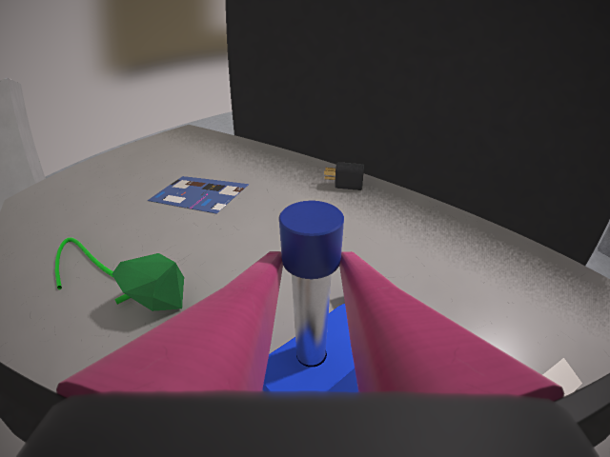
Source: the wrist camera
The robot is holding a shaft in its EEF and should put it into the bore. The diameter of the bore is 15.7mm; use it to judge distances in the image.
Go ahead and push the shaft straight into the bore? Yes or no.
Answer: Yes. It's lined up and straight, so guide it straight in.
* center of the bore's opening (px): [311, 354]
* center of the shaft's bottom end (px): [310, 352]
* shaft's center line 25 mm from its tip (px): [311, 324]
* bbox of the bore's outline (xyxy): [296, 341, 326, 367]
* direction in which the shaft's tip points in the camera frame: [0.01, 0.83, 0.56]
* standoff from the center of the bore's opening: 1.1 mm
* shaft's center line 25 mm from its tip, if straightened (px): [311, 324]
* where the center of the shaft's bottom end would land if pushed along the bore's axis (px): [310, 353]
